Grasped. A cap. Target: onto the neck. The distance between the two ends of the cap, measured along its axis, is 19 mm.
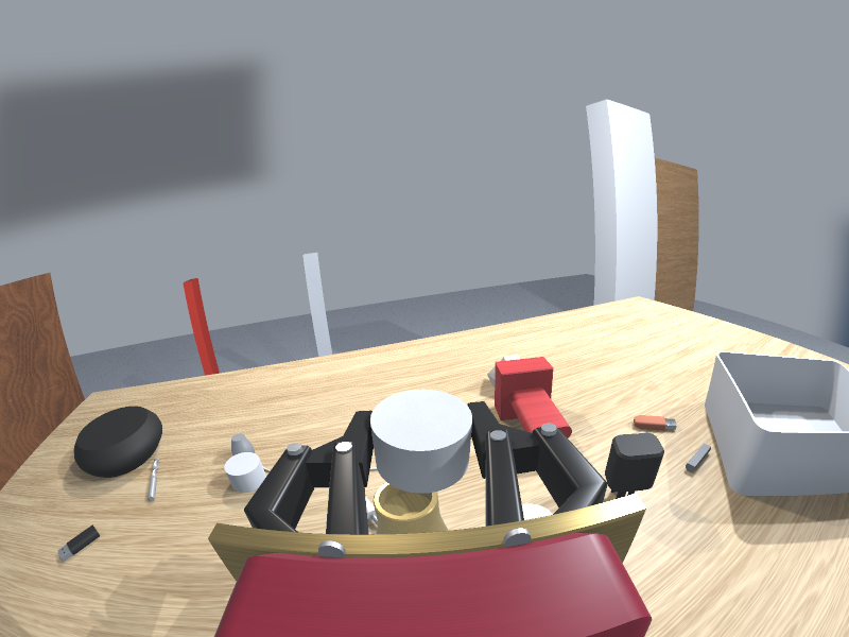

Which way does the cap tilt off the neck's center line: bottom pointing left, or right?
Left
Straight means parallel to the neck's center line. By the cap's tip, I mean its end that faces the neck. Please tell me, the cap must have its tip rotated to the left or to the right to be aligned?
To the right.
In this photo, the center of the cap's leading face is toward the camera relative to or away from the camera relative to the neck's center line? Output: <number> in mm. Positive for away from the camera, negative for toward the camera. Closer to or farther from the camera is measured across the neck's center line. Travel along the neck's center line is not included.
-6.2
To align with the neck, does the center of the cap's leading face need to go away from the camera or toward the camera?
Away
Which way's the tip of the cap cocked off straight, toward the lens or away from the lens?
Away
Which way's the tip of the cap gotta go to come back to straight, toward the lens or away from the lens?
Toward
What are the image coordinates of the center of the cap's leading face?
[422, 459]
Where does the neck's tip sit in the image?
[405, 496]
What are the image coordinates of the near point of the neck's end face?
[407, 519]
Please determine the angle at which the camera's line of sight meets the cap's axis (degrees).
45.7°
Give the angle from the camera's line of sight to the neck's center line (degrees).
45.2°
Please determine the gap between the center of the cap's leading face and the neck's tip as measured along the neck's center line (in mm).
24.2 mm
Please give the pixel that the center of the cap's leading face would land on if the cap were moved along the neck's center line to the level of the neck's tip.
[427, 505]
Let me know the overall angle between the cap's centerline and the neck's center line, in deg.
6.2°
